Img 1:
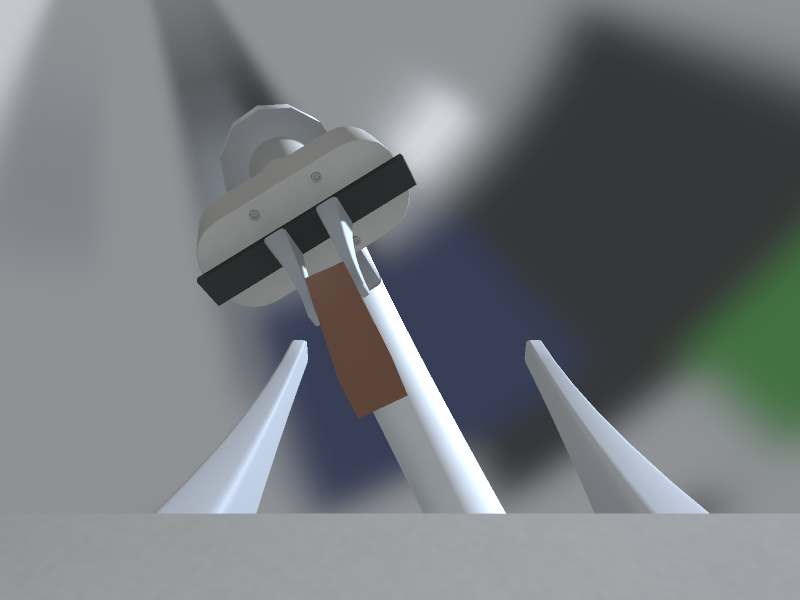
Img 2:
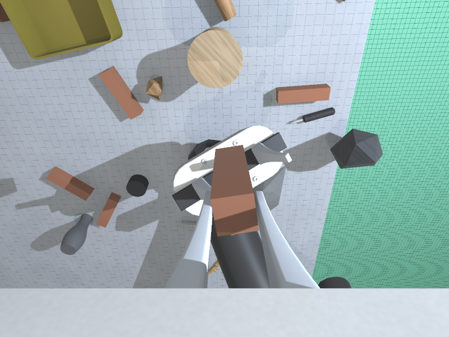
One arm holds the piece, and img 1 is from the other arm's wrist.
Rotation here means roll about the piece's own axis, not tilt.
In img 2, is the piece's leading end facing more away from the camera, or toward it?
Away

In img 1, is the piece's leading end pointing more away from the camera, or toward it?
Toward

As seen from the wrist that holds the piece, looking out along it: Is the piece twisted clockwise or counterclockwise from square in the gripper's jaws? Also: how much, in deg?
Counterclockwise, 9 degrees
